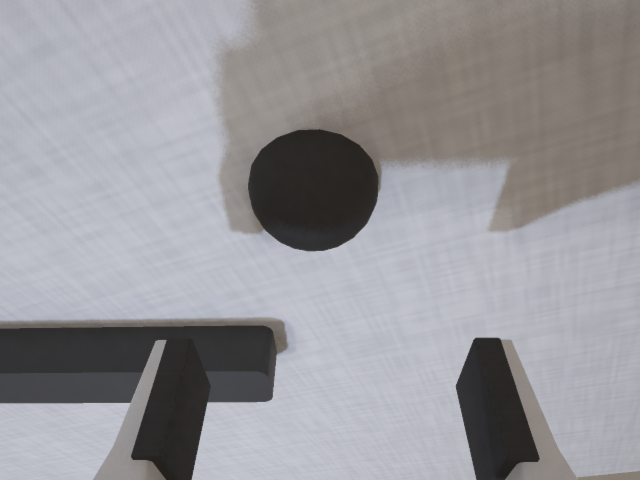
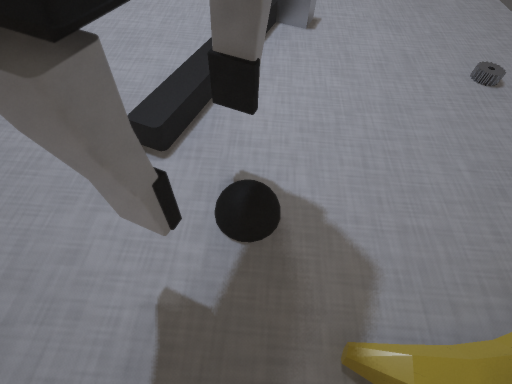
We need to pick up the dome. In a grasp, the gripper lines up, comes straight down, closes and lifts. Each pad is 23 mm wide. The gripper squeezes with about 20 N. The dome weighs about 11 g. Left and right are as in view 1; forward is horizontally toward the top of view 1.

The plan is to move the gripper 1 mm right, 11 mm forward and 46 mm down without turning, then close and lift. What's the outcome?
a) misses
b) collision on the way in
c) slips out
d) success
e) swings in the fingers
d

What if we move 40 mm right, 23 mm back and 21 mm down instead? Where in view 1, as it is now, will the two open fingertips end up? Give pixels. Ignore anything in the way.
(339, 344) and (549, 344)

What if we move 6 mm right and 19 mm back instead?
(233, 395) and (469, 395)
